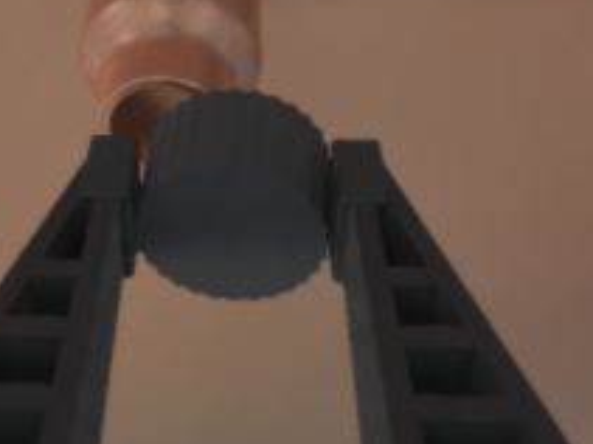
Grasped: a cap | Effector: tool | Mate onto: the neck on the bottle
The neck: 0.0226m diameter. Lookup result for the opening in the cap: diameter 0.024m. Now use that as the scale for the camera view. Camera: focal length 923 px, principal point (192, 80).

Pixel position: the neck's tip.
(162, 128)
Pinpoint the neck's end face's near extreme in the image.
(163, 79)
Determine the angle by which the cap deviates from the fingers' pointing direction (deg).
7 deg
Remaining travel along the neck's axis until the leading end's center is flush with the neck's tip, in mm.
7.1 mm
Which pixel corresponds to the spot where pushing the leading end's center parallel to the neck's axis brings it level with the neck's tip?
(239, 128)
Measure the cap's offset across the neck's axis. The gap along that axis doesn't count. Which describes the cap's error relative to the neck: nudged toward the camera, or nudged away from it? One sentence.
It's nudged toward the camera.
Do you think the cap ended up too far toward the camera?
Yes
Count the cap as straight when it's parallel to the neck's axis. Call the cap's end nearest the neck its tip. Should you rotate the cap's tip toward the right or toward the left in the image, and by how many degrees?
Toward the left, 4°
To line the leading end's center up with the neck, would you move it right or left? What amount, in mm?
Left, 13.1 mm
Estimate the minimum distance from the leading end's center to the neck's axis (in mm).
13.1 mm
